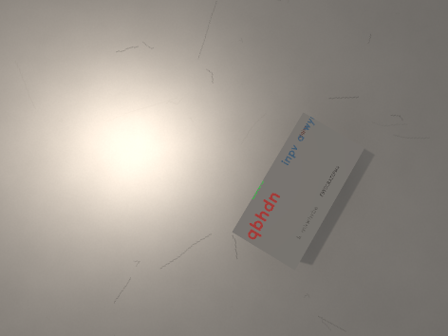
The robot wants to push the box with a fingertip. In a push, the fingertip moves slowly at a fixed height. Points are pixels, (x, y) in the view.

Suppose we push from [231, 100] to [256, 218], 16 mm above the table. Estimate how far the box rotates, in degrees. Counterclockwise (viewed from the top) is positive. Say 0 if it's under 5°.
21
